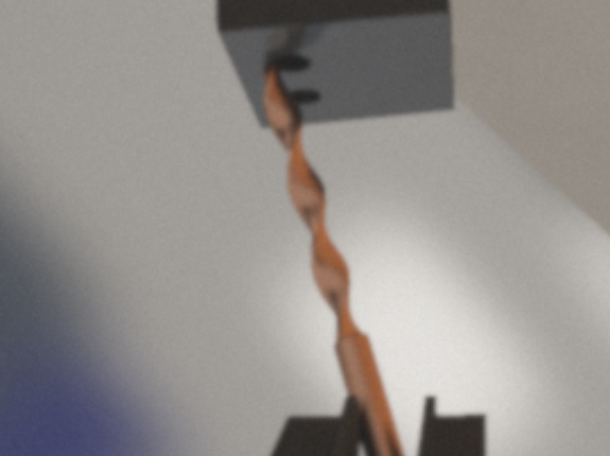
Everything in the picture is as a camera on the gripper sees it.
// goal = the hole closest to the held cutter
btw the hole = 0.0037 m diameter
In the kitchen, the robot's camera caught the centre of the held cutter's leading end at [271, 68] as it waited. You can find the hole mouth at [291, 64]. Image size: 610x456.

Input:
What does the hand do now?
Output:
Tilt the held cutter's back end 11° to the left, pivoting on its leading end. Shift the held cutter 2.0 mm to the right. Then slide it straight in.
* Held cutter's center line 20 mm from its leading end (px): [326, 255]
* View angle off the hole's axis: 63°
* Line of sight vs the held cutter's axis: 62°
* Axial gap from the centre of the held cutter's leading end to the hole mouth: 0.3 mm
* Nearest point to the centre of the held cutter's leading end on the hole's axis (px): [292, 67]
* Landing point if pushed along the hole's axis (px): [270, 65]
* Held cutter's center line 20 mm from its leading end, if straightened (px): [281, 264]
